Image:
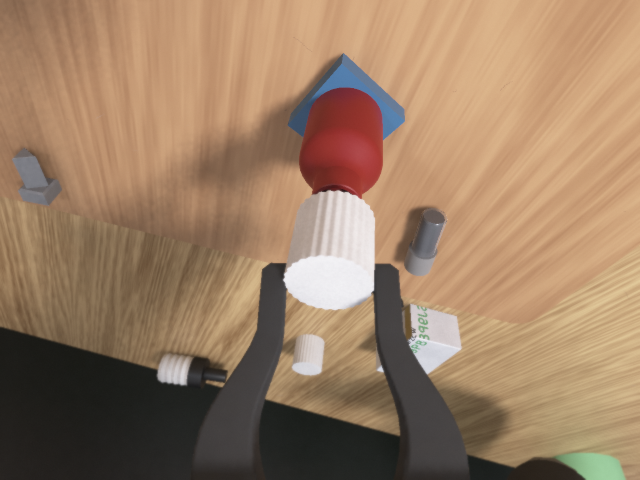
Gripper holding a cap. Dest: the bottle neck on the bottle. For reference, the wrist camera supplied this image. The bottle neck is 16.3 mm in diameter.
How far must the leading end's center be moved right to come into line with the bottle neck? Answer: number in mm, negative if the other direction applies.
-0.4

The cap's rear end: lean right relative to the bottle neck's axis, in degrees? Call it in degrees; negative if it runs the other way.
0.0

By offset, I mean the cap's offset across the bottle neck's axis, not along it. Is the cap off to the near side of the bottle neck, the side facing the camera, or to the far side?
near

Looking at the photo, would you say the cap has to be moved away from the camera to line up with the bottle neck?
Yes

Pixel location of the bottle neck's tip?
(335, 204)

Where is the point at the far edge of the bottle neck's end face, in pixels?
(333, 222)

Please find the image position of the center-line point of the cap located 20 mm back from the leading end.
(329, 274)

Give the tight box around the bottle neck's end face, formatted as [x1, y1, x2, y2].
[310, 184, 361, 222]

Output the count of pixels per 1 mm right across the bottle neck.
3.1

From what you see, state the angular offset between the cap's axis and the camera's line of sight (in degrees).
44.5°

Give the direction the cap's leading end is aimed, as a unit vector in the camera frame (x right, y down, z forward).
[0.11, -0.74, 0.66]

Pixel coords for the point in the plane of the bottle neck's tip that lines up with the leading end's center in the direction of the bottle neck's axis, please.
(337, 197)

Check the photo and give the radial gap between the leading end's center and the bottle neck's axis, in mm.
3.1 mm
